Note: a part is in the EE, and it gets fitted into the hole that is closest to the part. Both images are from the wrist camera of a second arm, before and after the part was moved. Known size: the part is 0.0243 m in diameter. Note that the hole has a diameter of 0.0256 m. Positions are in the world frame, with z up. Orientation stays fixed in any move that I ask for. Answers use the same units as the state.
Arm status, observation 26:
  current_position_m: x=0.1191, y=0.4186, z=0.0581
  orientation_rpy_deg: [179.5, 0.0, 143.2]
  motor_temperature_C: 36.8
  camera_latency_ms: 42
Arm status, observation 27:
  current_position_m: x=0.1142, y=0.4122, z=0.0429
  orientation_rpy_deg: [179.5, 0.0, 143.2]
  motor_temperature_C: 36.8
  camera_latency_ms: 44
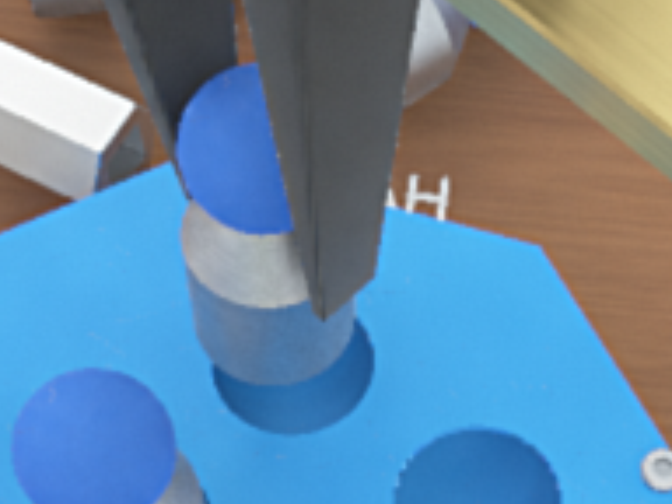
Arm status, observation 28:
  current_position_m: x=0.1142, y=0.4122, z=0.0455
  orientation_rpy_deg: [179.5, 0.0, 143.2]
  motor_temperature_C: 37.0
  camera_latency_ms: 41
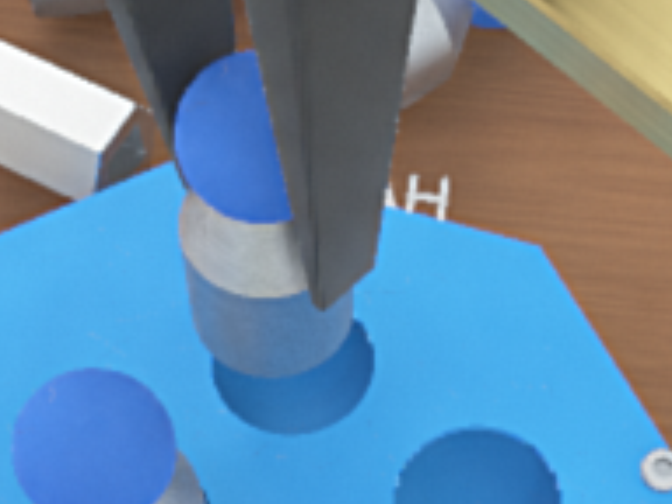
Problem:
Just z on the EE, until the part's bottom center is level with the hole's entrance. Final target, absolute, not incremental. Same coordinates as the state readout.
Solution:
x=0.1142, y=0.4122, z=0.0331

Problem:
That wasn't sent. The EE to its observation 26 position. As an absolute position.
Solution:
x=0.1191, y=0.4186, z=0.0581
